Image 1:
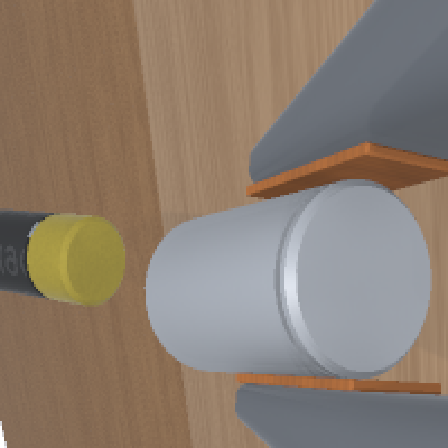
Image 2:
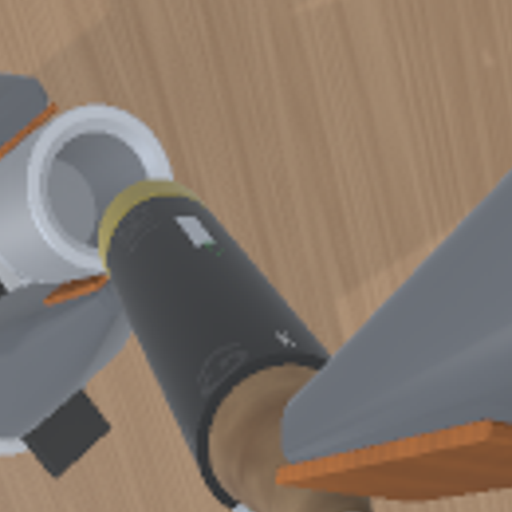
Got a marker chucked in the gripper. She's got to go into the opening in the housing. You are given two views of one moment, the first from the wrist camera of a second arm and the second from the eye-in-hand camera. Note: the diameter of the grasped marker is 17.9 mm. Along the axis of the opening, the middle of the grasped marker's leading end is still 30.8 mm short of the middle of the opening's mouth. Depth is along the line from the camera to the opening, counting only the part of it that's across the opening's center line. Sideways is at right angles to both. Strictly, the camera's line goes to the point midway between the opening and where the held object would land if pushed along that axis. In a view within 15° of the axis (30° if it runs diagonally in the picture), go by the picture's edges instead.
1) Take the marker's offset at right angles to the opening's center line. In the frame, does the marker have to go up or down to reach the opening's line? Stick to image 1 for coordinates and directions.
It has to go down in the frame.

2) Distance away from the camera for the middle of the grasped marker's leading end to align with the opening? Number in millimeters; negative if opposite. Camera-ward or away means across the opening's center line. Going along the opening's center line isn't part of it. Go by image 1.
5.8

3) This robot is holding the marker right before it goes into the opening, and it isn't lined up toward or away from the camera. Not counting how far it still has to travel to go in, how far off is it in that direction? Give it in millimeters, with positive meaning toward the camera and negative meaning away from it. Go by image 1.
+5.8 mm

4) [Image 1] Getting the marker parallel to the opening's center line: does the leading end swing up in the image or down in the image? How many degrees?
up, 11°

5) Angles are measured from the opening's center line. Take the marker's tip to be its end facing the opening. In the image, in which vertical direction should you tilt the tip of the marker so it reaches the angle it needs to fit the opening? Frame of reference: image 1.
Up

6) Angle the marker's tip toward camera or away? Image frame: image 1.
toward

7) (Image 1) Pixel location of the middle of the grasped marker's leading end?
(97, 262)

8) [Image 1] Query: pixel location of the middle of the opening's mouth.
(210, 295)

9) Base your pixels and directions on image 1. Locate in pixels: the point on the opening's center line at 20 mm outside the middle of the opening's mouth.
(155, 300)

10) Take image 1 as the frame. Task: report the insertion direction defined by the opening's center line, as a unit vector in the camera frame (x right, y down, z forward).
[0.53, 0.09, -0.84]

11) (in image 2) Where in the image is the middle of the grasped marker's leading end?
(155, 240)

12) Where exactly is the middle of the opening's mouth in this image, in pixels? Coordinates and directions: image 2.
(102, 189)

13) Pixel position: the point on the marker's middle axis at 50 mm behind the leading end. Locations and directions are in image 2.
(216, 336)

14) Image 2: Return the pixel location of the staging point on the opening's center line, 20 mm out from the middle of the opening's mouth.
(140, 174)

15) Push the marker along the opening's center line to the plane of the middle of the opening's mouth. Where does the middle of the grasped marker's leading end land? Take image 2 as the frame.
(96, 255)

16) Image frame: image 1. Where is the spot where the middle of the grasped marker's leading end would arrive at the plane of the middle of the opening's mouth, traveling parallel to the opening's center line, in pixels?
(174, 245)
